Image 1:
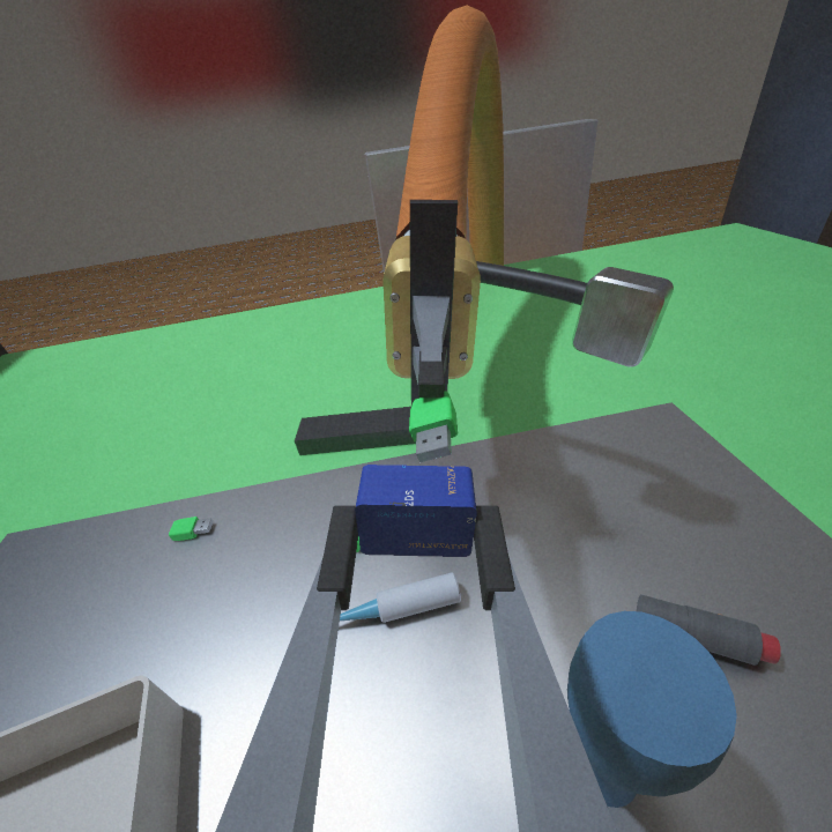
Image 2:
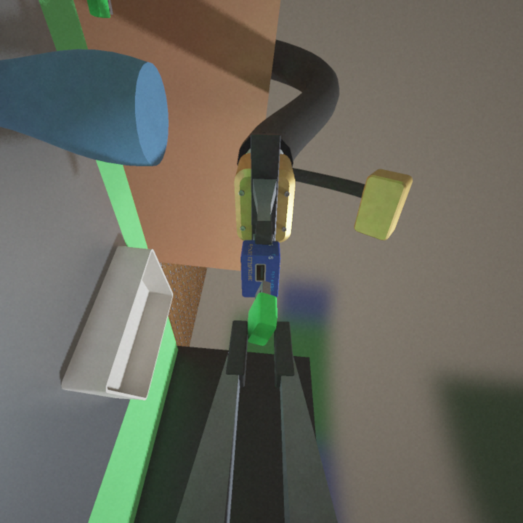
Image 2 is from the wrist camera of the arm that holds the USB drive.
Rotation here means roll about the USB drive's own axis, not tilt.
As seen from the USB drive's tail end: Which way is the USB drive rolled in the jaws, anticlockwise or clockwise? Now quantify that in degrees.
Clockwise, 21°

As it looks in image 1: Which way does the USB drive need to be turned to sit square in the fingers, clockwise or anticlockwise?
Clockwise

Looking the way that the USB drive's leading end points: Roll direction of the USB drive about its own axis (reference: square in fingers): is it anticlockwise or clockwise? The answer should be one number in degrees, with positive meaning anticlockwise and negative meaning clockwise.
-21

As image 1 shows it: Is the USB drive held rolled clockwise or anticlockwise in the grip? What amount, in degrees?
Anticlockwise, 21°
